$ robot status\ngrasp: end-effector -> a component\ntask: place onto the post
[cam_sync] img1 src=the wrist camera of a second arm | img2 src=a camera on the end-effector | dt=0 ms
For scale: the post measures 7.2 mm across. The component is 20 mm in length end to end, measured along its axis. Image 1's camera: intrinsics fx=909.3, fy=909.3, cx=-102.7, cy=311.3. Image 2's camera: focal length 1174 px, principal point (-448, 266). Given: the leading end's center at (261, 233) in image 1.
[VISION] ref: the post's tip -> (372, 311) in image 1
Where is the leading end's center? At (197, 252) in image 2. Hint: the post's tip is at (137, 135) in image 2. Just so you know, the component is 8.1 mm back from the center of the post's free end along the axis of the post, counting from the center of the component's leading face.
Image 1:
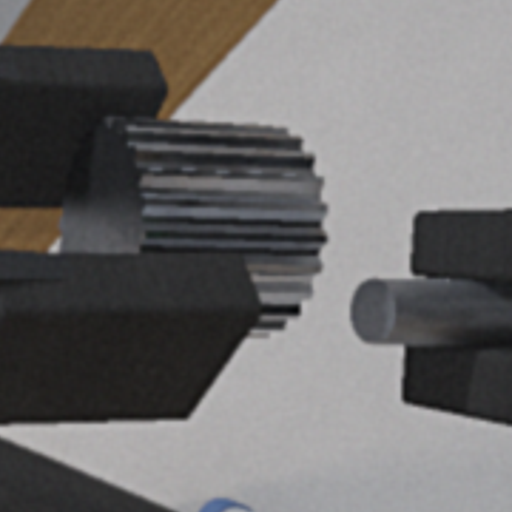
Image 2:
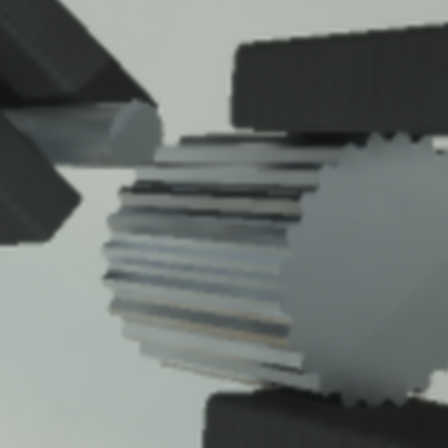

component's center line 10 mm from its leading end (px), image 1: (179, 230)
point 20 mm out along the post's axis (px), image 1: (198, 309)
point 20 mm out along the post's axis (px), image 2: (308, 133)
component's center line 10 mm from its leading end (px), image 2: (286, 261)
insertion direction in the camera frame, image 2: [-0.30, -0.09, 0.95]
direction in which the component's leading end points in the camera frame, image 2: [-0.30, -0.09, 0.95]
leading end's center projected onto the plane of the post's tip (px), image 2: (135, 246)
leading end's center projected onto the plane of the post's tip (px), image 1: (325, 234)

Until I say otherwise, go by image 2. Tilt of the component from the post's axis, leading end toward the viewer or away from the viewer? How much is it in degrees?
0 degrees

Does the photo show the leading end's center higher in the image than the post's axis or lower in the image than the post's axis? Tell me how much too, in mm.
11.8 mm lower

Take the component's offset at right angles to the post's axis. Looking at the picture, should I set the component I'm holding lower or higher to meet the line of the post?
higher

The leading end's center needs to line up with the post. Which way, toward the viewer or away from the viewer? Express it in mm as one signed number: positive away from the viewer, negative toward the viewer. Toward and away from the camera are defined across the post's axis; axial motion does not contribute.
-1.0

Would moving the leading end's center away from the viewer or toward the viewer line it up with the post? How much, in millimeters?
1.0 mm toward
